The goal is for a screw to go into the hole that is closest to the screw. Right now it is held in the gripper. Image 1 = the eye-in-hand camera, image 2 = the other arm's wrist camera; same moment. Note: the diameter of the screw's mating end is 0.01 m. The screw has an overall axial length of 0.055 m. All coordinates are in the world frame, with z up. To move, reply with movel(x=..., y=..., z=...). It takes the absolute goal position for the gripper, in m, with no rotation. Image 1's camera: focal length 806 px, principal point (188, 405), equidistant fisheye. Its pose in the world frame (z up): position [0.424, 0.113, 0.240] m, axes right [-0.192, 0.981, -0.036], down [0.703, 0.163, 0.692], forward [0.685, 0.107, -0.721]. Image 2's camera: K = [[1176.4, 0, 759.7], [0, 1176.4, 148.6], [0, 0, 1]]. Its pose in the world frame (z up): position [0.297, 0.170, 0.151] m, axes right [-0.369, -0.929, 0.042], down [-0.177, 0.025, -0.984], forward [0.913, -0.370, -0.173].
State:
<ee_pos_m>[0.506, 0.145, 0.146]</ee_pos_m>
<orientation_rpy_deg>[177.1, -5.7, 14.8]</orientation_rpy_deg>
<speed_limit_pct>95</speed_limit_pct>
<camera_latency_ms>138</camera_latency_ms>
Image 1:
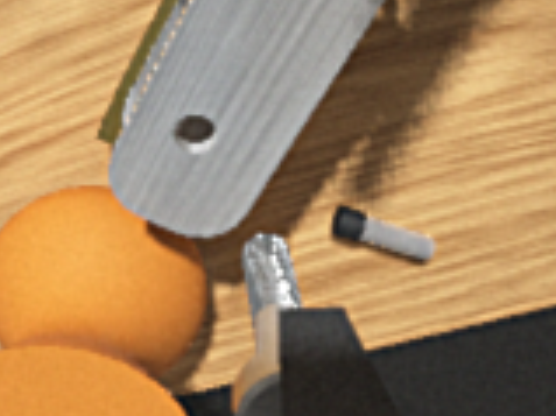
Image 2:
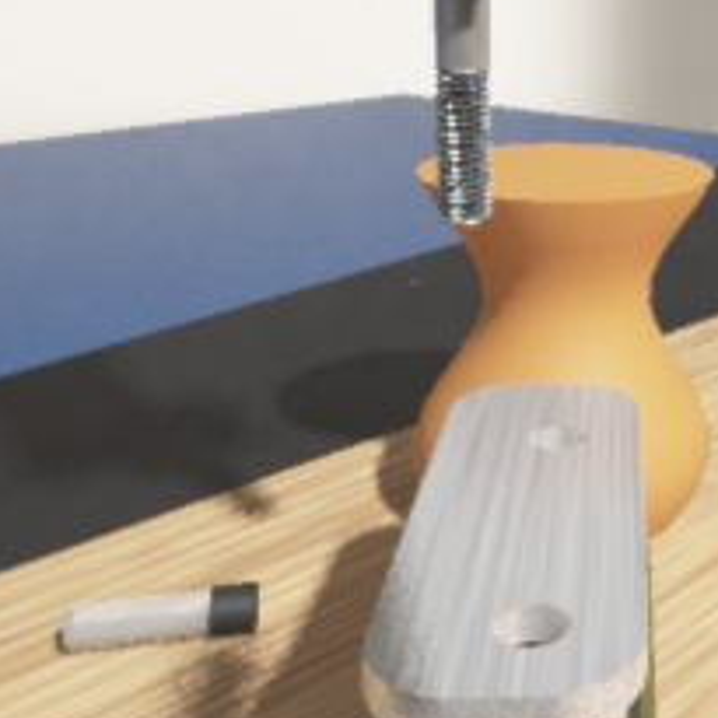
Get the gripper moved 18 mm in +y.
movel(x=0.506, y=0.163, z=0.146)
